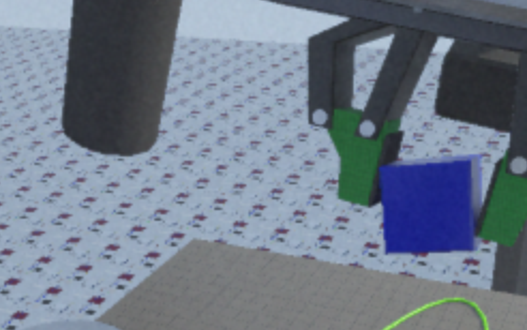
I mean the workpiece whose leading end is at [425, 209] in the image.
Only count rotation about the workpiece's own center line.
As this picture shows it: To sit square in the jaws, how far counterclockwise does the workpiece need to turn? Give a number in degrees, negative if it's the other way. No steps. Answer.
-18
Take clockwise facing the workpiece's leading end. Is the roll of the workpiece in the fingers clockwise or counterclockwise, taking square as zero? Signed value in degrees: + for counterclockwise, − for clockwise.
18
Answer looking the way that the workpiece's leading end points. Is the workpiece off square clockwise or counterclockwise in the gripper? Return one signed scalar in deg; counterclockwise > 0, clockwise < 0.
-18
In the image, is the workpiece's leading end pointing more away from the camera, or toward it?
toward
